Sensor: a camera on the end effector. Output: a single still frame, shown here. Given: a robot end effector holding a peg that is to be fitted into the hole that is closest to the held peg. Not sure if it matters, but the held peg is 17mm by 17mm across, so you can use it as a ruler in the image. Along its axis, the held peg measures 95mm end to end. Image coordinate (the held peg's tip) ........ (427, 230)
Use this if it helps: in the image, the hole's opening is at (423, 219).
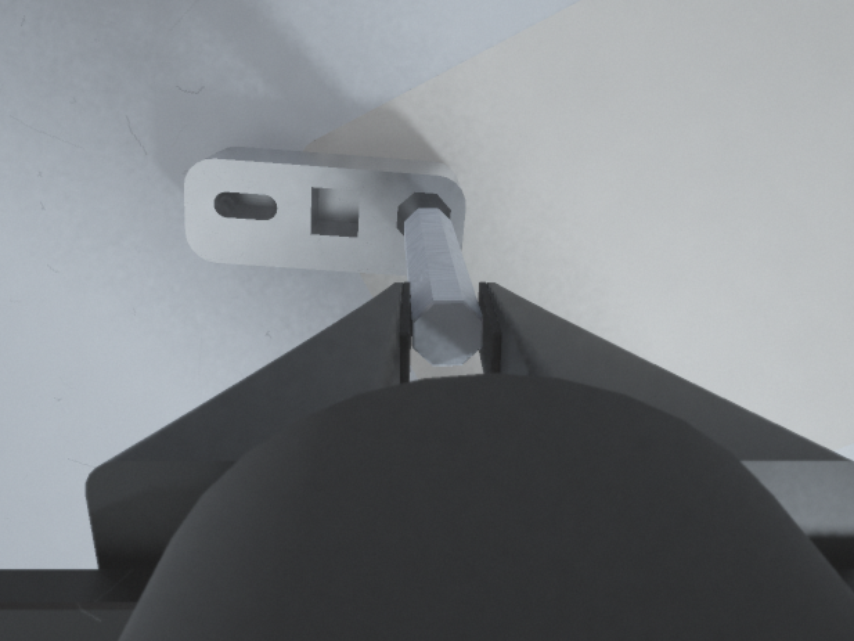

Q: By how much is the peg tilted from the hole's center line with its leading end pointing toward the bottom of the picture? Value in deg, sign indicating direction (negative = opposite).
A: -1.3
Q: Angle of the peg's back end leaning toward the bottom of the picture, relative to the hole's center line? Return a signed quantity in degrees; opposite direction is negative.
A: 1.3
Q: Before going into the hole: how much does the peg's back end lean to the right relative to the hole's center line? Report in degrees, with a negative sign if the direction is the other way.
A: 1.5
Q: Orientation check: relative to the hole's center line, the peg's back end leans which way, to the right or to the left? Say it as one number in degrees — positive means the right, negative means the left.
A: 1.5
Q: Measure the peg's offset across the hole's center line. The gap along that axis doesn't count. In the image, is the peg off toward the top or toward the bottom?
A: Bottom
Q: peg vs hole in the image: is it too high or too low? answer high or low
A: low
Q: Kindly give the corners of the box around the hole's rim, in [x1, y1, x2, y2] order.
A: [396, 192, 450, 245]
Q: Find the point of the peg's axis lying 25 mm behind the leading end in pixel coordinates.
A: (431, 250)
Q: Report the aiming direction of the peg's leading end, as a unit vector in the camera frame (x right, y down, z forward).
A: [-0.04, -0.35, 0.94]
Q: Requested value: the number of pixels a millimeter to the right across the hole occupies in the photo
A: 2.7
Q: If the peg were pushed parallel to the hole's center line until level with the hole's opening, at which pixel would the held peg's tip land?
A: (427, 227)
